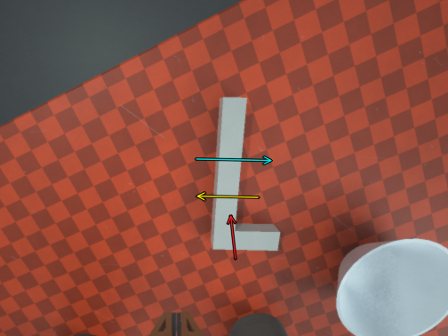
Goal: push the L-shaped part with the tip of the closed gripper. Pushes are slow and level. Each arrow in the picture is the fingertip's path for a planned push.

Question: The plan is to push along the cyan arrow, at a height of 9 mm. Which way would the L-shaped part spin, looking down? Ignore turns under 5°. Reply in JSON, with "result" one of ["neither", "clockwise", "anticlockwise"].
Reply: {"result": "clockwise"}
